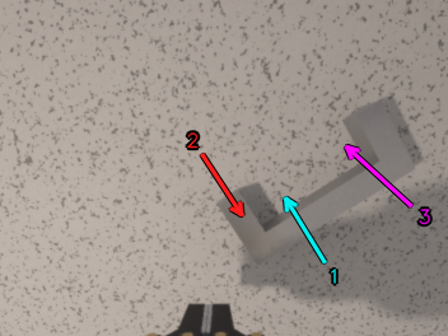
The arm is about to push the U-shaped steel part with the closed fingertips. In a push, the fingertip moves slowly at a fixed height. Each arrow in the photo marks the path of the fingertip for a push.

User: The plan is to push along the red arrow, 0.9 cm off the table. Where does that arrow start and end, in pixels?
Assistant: From [202, 155] to [241, 214]

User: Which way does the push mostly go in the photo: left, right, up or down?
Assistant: down

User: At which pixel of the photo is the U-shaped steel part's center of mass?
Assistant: [315, 195]

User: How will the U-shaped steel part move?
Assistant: It slides, and turns counterclockwise by about 15° (seen from above).
